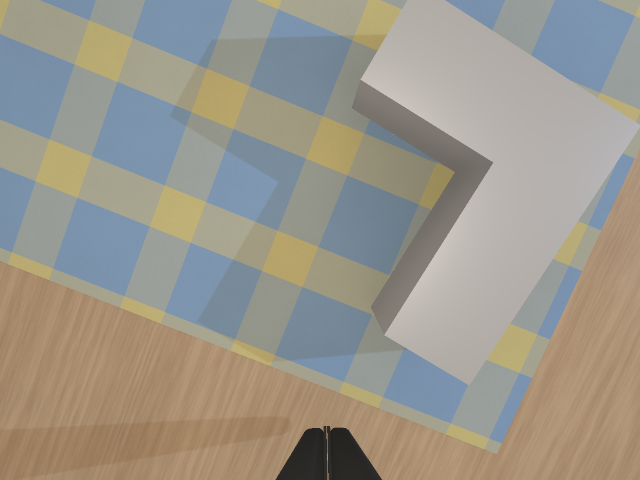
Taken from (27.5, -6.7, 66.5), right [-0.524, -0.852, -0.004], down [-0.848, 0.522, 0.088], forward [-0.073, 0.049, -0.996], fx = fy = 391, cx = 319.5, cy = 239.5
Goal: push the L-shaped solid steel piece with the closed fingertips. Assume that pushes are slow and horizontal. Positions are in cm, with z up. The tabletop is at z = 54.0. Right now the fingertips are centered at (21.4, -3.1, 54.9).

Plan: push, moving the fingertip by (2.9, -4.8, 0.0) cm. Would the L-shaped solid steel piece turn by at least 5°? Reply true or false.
false
